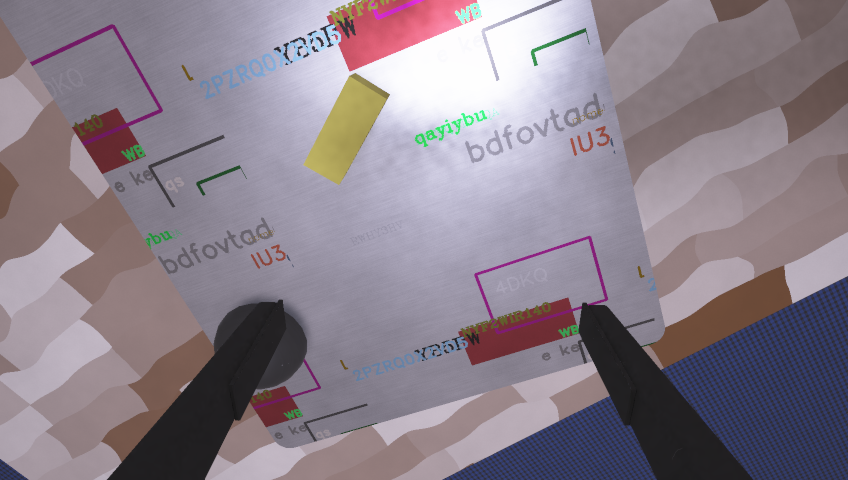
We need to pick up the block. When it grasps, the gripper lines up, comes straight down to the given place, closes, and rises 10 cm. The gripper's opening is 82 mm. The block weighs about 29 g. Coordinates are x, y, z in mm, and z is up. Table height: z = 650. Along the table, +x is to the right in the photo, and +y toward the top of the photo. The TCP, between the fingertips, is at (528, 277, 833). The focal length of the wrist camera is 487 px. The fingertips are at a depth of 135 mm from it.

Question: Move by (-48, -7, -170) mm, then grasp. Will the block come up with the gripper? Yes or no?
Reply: No

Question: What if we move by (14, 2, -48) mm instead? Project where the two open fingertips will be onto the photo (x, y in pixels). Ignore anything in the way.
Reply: (359, 240) and (583, 242)

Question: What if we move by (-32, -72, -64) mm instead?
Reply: (271, 376) and (450, 378)

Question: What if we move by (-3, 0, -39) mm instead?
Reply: (308, 255) and (541, 257)

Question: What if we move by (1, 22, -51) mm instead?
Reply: (320, 185) and (551, 186)
